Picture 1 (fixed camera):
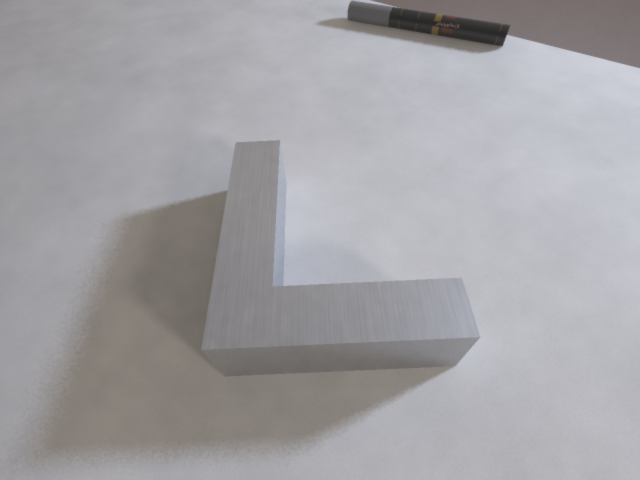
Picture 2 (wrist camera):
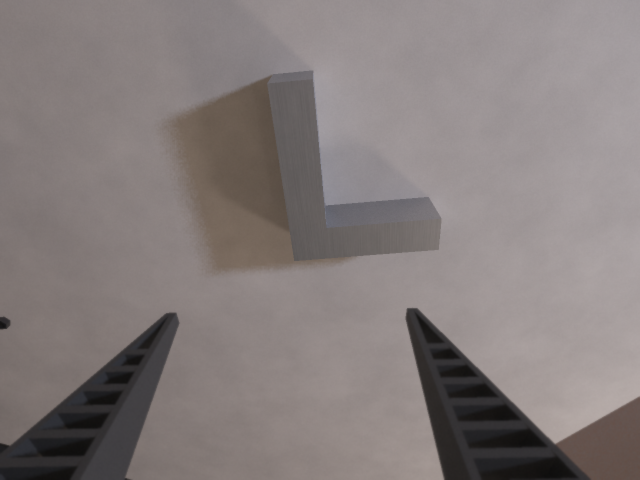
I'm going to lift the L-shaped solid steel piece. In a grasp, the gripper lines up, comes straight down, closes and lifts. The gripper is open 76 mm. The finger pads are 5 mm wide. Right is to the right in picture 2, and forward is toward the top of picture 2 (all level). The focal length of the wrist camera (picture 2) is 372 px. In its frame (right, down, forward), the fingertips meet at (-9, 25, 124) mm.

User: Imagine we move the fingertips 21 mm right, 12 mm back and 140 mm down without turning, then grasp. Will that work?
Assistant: Yes

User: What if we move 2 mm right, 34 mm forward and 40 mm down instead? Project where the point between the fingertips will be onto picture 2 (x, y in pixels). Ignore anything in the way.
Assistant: (299, 173)

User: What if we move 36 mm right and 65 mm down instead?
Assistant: (374, 220)
